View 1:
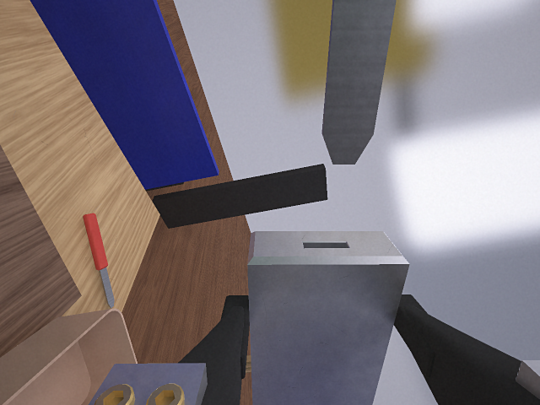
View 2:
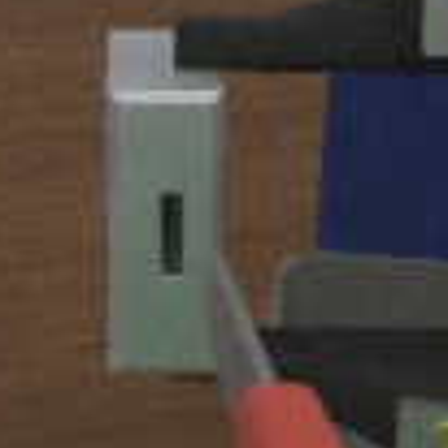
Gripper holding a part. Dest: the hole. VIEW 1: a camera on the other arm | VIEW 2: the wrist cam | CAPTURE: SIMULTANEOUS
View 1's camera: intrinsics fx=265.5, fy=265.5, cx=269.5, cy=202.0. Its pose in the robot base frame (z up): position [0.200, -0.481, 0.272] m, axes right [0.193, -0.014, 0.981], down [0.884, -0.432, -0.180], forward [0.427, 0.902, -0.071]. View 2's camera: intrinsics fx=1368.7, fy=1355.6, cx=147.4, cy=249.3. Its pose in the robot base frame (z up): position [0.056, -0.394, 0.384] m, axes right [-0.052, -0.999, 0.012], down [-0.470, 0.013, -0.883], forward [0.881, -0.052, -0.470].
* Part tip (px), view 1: (343, 163)
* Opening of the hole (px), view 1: (325, 244)
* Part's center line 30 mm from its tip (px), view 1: (360, 31)
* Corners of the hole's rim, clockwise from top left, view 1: (302, 241), (346, 241), (349, 247), (303, 247)
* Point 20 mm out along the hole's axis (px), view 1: (331, 186)
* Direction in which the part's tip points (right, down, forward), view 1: [0.01, 0.89, 0.45]
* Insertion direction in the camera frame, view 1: [0.00, 0.91, 0.41]
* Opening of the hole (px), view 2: (172, 236)
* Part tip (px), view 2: (207, 280)
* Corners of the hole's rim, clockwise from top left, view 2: (161, 194), (183, 194), (182, 278), (160, 278)
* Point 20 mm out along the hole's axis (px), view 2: (177, 274)
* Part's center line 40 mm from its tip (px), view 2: (249, 390)
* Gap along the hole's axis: 28 mm
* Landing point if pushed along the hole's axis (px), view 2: (196, 227)
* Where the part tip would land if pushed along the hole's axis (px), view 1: (333, 251)

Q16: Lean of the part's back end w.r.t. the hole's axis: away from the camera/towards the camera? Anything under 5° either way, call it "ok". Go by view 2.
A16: ok

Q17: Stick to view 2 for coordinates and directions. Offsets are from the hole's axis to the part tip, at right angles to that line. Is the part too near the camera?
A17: Yes

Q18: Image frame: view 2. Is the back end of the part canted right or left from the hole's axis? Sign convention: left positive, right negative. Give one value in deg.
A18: -3

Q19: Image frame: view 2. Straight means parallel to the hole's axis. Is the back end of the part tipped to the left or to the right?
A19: right
